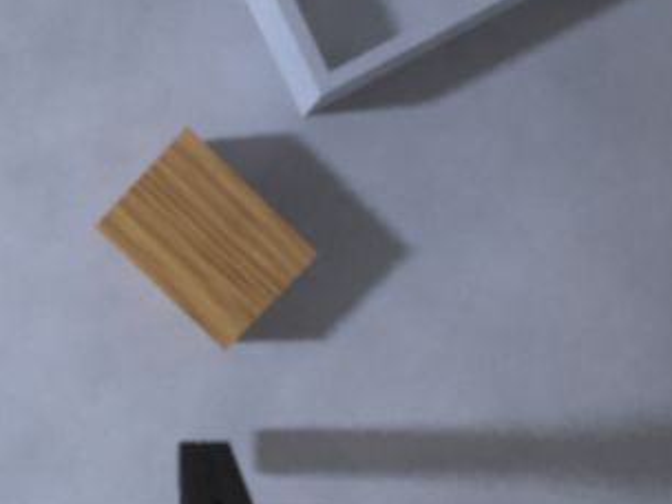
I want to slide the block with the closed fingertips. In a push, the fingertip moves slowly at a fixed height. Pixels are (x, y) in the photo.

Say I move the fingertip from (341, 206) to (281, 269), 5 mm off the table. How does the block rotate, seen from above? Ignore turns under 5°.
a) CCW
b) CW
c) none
b
